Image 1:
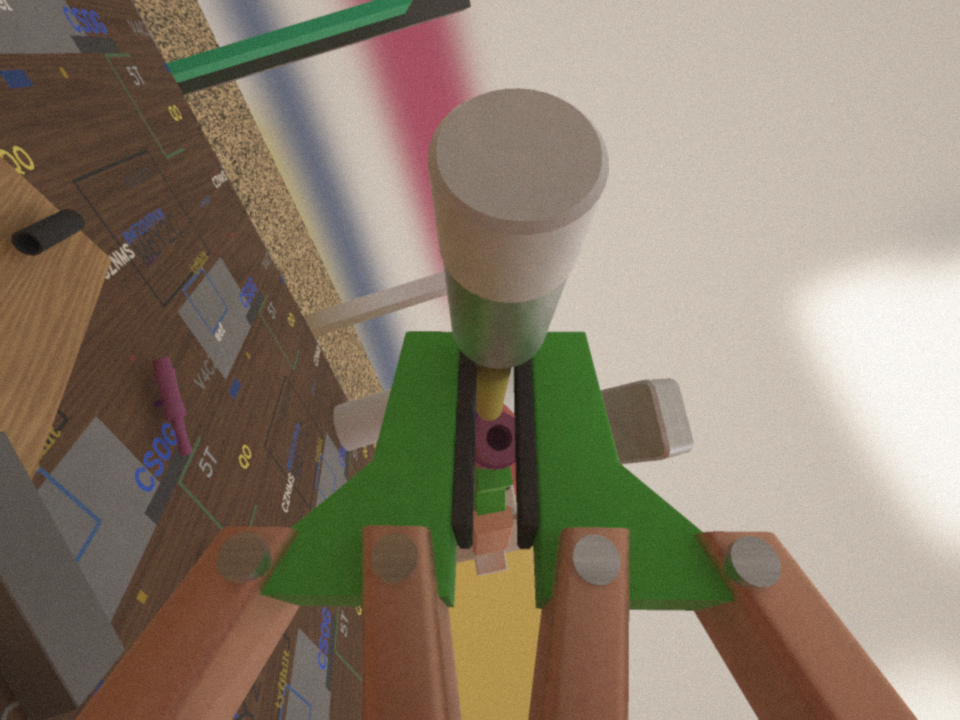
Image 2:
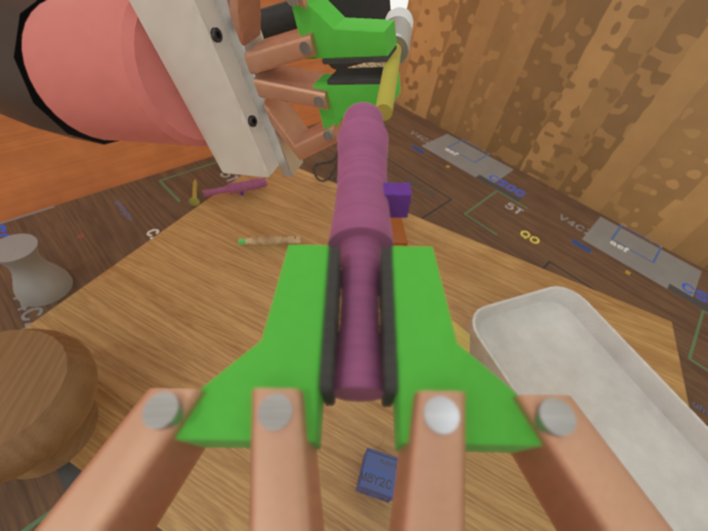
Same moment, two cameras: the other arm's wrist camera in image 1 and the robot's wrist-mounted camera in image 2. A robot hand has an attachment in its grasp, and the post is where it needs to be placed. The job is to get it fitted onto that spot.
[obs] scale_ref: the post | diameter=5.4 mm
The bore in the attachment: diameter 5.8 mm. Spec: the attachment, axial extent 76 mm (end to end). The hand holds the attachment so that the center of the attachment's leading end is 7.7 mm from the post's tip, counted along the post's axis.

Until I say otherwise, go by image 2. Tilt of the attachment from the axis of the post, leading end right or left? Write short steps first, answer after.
Leading end at (363, 120)
50 mm back along its center line: (360, 262)
If it were straight, that would be at (331, 255)
The difference has a component of 29.6 px right
At about 4.95 px/mm, that's 29.6 / 4.95 = 6.0 mm
Its back end leans asin(6.0 / 50) = 7° that way, so its leading end points left
Final answer: left
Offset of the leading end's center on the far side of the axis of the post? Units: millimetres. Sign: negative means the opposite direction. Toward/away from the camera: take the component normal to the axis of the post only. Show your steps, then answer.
Image 2: leading end at (363, 120), post at (383, 112)
Image 1: leading end at (499, 437), post at (489, 407)
Let g be the gap along the axis, d the offset away from image 2's camera, and s the offset to the right in image 2
s ≈ -5.4 mm
In image 2 it looks 3.0 mm out along the axis: 0.49 g + 0.87 d + 0.04 s = 3.0
In image 1 it looks 3.0 mm across the axis (right is positive): -0.9 d - 0.43 s = 3.0
Solving: g = 7.9 mm, d = -0.8 mm
Final answer: -0.8
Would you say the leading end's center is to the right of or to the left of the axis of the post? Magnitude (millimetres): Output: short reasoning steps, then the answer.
Leading end at (363, 120), post at (383, 112)
Gap along the axis ≈ 7.7 mm
Pushed straight on, it lands at (366, 106)
Its miss has a component of 17.9 px left
Scale that way ≈ 3.31 px/mm
Offset = 17.9 / 3.31 = 5.4 mm
Final answer: left, 5.4 mm
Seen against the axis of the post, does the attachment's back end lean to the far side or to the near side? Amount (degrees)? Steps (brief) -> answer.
Leading end at (363, 120)
50 mm back along its center line: (360, 262)
If it were straight, that would be at (331, 255)
The difference has a component of 2.5 px to the far side
At about 2.99 px/mm, that's 2.5 / 2.99 = 0.8 mm
Its back end leans asin(0.8 / 50) = 1° that way, so its leading end points to the near side
Final answer: far side, 1 degree
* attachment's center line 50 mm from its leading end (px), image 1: (483, 446)
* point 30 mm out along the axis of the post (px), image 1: (486, 433)
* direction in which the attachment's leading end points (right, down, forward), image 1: [0.07, -0.24, -0.97]
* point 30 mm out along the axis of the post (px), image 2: (372, 175)
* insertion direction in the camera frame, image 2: [0.14, -0.78, 0.61]
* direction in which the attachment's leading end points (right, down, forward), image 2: [0.02, -0.81, 0.59]
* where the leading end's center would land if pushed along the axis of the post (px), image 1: (501, 431)
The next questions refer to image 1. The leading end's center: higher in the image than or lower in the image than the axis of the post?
lower
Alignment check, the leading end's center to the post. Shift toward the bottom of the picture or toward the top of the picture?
up
